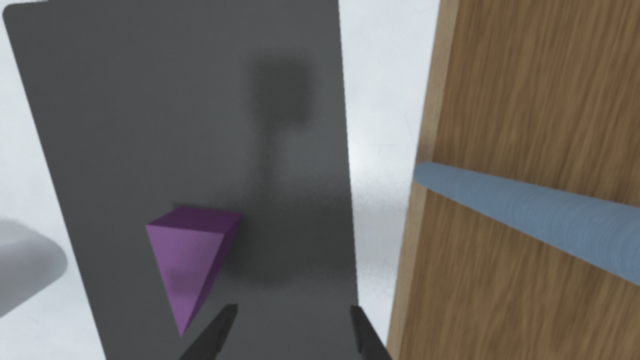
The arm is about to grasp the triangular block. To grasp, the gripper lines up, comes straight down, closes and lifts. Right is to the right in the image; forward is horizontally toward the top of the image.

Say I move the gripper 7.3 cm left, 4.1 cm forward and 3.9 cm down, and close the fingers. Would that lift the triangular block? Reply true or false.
true

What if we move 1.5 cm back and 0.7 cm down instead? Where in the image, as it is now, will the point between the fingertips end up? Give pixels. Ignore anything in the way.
[295, 320]

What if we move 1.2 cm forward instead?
[294, 290]

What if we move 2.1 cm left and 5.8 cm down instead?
[276, 261]
